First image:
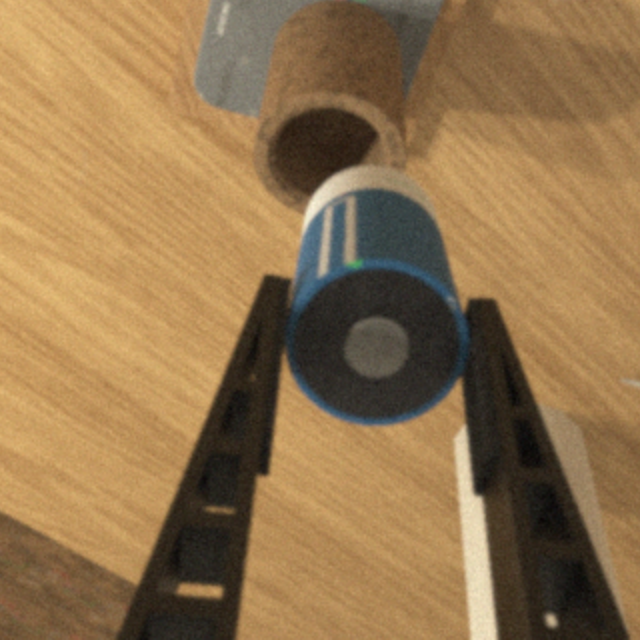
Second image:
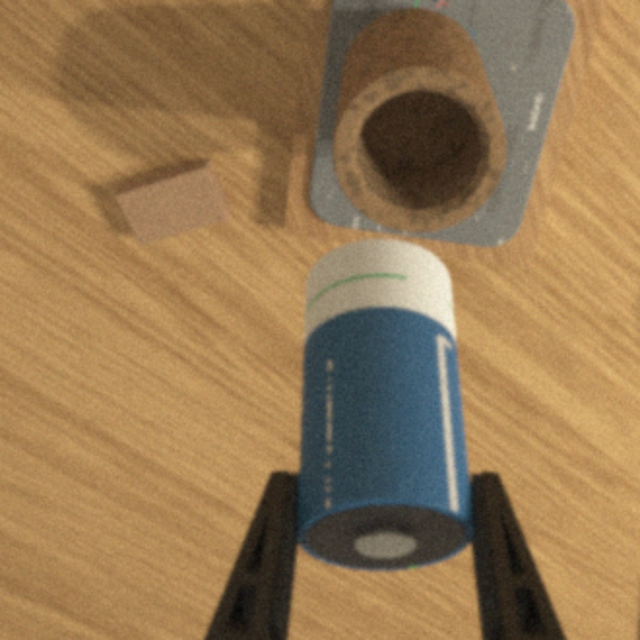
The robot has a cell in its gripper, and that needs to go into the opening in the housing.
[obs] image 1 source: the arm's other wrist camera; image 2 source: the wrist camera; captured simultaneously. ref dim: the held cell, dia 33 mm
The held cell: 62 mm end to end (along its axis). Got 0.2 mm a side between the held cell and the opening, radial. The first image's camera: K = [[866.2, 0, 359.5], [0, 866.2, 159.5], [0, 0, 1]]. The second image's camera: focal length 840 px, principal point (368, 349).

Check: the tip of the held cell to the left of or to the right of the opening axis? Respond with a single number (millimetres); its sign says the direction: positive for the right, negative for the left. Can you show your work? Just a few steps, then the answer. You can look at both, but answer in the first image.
Tip at (371, 229), opening at (329, 159)
Gap along the axis ≈ 46.8 mm
Pushed straight in, it lands at (371, 127)
Its miss has a component of 40.5 px to the right
Scale that way ≈ 3.4 px/mm
Offset = 40.5 / 3.4 = 11.9 mm
So: 11.9
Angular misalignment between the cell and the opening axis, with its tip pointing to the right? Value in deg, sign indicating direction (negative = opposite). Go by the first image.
0
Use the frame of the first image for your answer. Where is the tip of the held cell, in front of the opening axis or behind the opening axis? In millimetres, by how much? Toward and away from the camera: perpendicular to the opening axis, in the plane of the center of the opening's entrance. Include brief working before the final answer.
The first image: tip at (371, 229), opening at (329, 159)
The second image: tip at (377, 287), opening at (419, 155)
Let g be the gap along the axis, d the offset away from the first image's camera, and s the offset to the right in the first image
s ≈ 11.9 mm
In the first image it looks 16.5 mm out along the axis: 0.57 g + 0.82 d - 0.03 s = 16.5
In the second image it looks 28.3 mm out along the axis: 0.37 g - 0.93 d - 0.02 s = 28.3
Solving: g = 46.9 mm, d = -12.0 mm
So: In front, 12.0 mm
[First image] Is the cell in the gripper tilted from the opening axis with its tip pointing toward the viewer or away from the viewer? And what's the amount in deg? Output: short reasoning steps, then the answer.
If it were straight, the cell would be seen about 39° from end-on
It's seen about 20° from end-on
Its back end leans 39 - 20 = 19° toward the viewer, so its tip points away from the viewer
So: Away, 19 degrees
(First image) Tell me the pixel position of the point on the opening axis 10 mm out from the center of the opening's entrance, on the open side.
(328, 179)
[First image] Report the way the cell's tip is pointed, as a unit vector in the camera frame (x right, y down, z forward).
[0.00, -0.26, 0.96]
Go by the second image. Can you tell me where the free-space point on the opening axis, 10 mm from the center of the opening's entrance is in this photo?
(420, 170)
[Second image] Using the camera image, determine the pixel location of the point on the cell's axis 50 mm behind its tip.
(383, 486)
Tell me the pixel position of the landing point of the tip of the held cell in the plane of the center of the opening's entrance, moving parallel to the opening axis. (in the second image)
(378, 200)
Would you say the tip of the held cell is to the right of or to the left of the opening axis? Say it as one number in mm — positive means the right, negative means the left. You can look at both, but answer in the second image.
-11.4
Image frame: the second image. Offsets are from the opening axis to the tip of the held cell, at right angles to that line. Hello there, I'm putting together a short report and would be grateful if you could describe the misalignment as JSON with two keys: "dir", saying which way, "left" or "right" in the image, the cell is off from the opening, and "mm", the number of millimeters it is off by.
{"dir": "left", "mm": 11.4}
